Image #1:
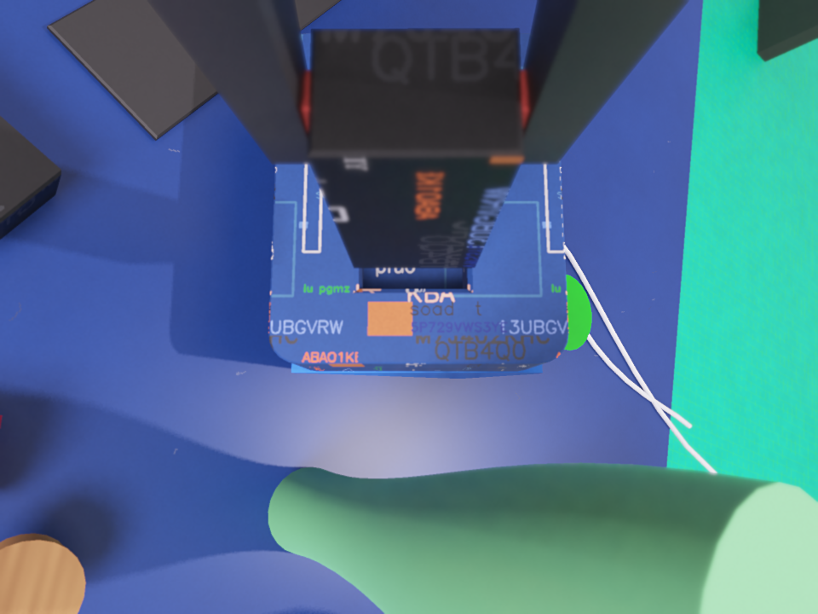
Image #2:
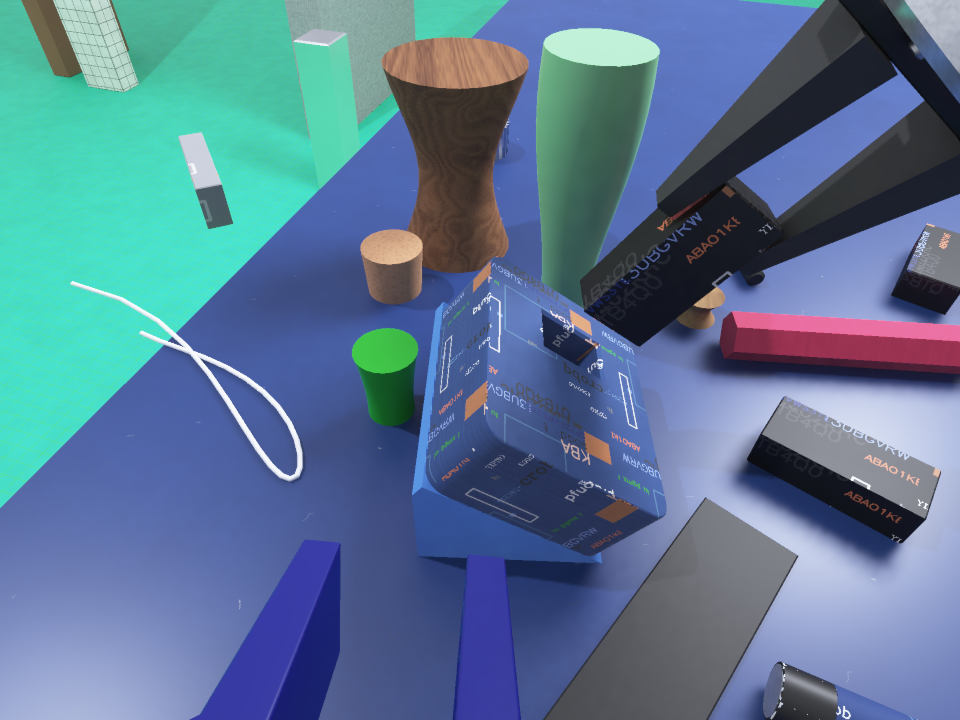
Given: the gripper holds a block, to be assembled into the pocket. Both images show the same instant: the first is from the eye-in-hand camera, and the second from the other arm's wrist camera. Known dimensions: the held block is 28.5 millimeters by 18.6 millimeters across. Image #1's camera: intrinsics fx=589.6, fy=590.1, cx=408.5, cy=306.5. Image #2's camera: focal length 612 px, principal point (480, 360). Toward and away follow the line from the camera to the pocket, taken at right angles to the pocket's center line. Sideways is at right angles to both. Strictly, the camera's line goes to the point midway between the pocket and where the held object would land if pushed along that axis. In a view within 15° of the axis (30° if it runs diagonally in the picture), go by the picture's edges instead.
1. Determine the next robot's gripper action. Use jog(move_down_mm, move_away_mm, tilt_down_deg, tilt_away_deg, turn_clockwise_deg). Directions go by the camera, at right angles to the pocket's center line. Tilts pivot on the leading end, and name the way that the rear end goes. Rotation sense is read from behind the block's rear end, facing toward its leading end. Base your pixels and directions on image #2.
jog(0.1, 0.1, 0, 0, 0)
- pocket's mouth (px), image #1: (413, 252)
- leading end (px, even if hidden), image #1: (414, 230)
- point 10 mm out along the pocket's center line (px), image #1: (413, 242)
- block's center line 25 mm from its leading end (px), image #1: (414, 193)
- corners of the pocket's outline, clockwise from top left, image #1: (359, 217), (467, 217), (468, 288), (358, 288)
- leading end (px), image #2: (608, 314)
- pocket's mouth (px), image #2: (573, 345)
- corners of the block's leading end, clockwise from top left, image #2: (580, 283), (630, 316), (636, 345), (584, 312)
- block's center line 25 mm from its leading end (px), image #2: (658, 272)
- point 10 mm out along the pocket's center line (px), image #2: (590, 330)
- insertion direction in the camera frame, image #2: [-0.59, 0.57, 0.58]
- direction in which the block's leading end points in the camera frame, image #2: [-0.59, 0.57, 0.57]
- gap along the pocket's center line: 20 mm
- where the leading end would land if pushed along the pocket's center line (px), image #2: (573, 344)
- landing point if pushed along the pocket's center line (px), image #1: (413, 252)
